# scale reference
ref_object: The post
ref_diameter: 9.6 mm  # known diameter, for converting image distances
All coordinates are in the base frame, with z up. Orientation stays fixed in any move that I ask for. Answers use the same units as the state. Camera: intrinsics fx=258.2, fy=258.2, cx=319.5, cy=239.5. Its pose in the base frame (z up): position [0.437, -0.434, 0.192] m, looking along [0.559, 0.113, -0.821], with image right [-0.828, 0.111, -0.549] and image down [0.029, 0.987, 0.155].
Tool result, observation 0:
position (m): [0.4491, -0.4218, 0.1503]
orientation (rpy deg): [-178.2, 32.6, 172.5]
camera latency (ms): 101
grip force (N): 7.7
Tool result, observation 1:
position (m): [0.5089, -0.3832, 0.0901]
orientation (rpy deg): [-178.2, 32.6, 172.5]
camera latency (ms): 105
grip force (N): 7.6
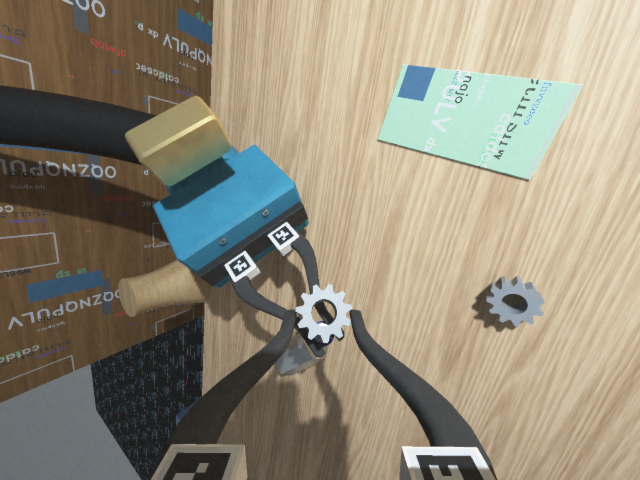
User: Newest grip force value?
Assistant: 7.6 N
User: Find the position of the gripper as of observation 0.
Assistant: [0.4491, -0.4218, 0.1503]
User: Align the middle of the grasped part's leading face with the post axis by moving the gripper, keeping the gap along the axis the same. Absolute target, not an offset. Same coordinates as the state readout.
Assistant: [0.5076, -0.3747, 0.0944]
